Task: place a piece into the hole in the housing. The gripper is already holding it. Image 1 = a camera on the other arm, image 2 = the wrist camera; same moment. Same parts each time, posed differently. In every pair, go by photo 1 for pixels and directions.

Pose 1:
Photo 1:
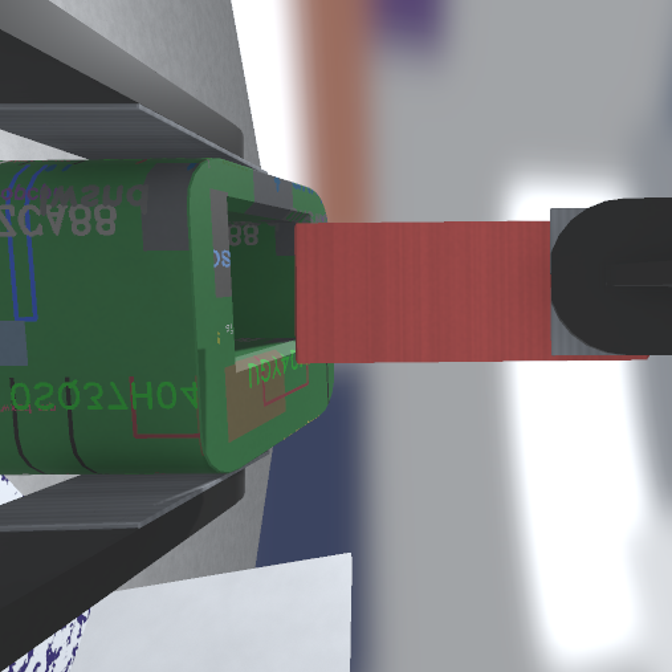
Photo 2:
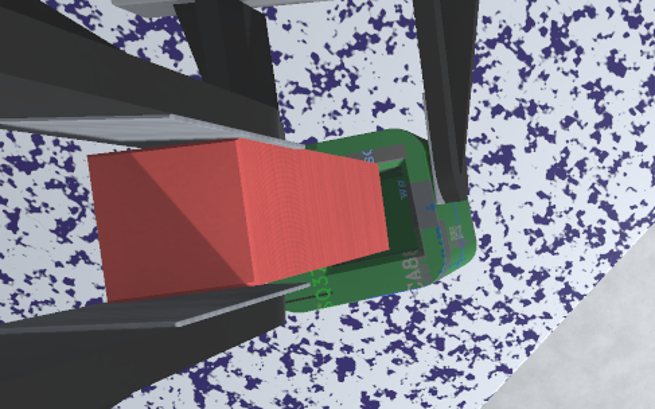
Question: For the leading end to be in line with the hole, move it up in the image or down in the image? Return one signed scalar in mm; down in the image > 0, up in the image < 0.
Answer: -2.3

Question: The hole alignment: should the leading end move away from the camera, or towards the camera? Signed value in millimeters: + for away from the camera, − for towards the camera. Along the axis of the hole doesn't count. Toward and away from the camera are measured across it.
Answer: 1.7

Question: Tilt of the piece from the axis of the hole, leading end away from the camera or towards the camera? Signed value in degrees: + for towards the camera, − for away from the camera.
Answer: 0.6

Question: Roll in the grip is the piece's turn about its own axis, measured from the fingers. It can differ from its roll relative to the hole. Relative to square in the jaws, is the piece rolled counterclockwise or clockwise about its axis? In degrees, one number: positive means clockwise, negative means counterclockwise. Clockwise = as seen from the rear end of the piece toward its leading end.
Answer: -5.4
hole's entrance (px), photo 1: [278, 282]
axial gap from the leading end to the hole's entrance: 9.1 mm

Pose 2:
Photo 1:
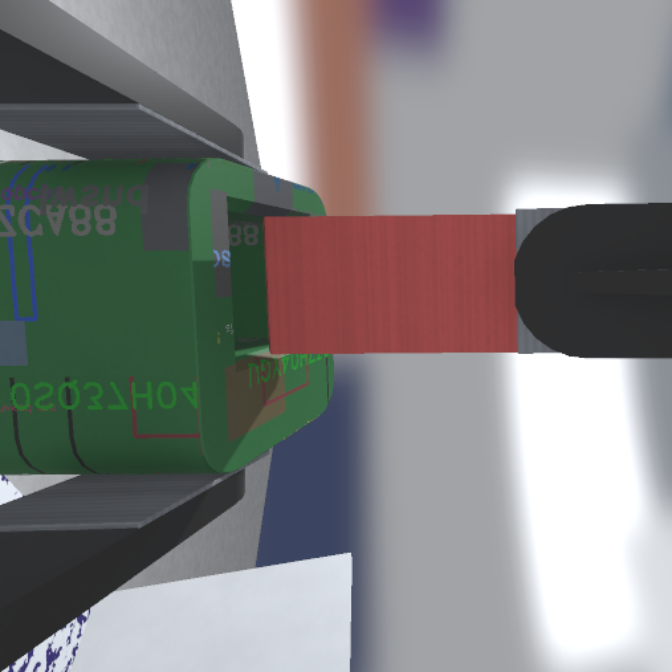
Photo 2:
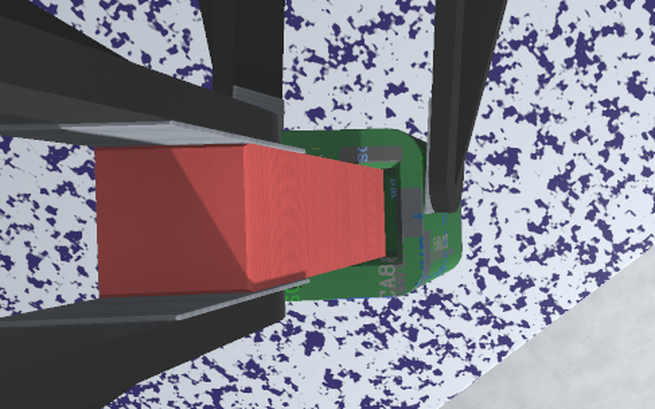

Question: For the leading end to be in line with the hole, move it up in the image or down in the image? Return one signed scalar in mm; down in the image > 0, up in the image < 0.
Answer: -0.3

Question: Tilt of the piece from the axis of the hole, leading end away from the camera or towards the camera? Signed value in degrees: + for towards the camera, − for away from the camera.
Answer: 0.1

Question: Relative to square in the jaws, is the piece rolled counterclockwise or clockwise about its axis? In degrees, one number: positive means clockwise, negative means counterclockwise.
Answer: 0.0
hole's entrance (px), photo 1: [278, 282]
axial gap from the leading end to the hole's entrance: 3.6 mm

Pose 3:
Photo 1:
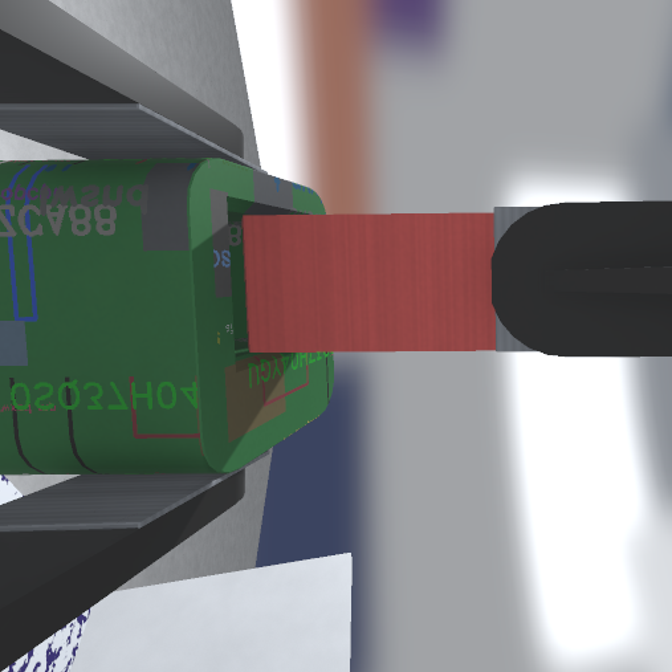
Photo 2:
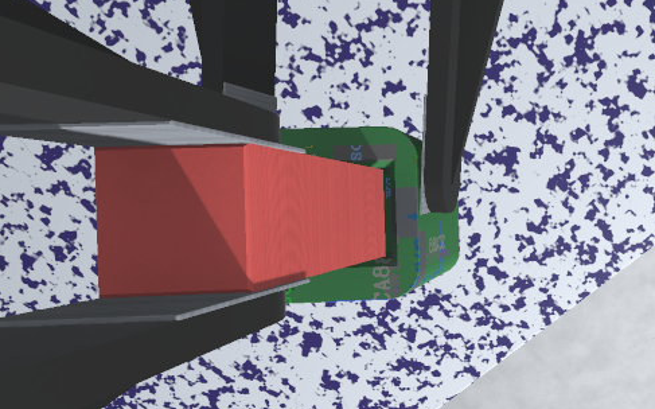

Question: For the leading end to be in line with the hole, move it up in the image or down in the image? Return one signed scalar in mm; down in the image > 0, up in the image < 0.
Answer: 0.0

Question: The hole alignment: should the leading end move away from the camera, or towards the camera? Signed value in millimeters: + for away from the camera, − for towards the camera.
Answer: 0.0

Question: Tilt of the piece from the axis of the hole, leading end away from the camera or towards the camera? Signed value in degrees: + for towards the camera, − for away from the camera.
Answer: 0.0

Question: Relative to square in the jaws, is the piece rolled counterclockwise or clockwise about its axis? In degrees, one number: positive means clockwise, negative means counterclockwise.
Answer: 0.0
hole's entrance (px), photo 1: [278, 282]
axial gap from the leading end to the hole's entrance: 0.2 mm

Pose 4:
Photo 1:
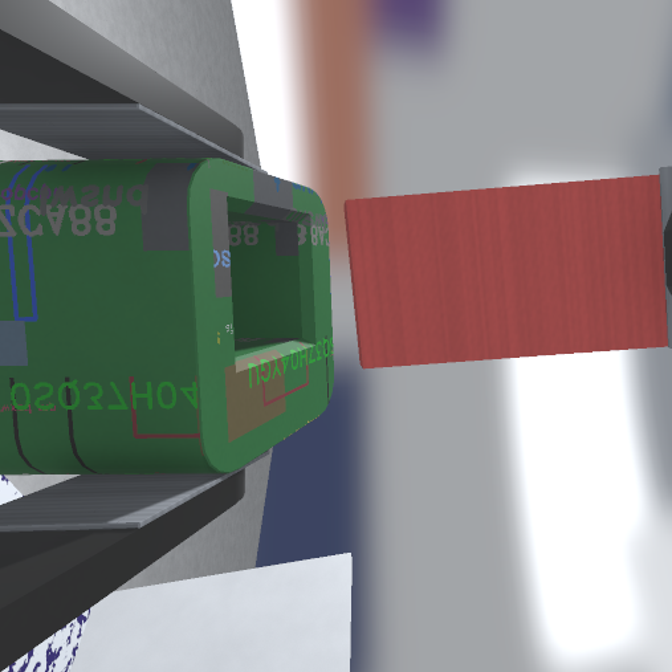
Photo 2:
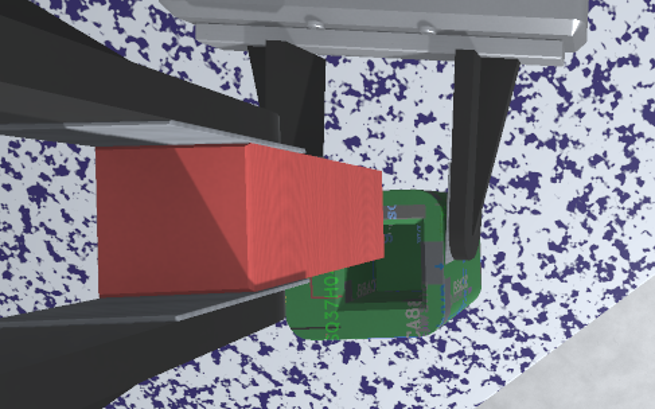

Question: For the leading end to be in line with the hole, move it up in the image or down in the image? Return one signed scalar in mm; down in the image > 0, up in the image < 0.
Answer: -0.2

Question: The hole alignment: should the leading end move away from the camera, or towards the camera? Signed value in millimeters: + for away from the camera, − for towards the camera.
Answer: 15.3

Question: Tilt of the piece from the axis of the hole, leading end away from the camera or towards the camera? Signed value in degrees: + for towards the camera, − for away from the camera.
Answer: -0.5

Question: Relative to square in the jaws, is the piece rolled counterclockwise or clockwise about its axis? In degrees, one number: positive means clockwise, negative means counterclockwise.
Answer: 0.0
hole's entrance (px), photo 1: [278, 282]
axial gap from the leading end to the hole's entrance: 23.7 mm
